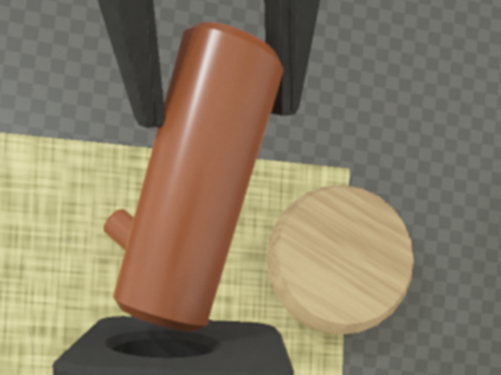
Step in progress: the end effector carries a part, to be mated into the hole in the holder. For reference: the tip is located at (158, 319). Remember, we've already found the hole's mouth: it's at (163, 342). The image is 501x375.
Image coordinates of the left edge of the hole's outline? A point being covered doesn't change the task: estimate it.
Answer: (112, 342)
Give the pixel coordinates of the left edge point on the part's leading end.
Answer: (119, 307)
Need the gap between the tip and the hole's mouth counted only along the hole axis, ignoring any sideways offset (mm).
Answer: 4.5
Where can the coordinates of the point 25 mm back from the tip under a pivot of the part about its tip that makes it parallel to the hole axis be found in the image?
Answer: (159, 200)
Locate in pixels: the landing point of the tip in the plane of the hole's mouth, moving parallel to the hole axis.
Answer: (158, 339)
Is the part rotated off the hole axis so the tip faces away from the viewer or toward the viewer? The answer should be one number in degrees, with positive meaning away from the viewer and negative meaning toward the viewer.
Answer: -4
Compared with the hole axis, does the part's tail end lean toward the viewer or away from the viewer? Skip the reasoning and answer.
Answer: away
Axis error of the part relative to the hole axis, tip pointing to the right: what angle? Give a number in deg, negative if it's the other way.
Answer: -15
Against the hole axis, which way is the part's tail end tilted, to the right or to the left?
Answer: right
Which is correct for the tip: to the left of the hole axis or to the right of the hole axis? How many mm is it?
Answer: 1.2 mm left
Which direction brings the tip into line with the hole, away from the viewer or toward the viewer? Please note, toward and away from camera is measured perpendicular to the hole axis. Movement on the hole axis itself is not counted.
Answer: toward
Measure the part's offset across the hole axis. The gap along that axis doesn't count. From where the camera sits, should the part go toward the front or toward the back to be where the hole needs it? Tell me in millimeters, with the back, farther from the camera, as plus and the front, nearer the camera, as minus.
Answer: -3.5 mm
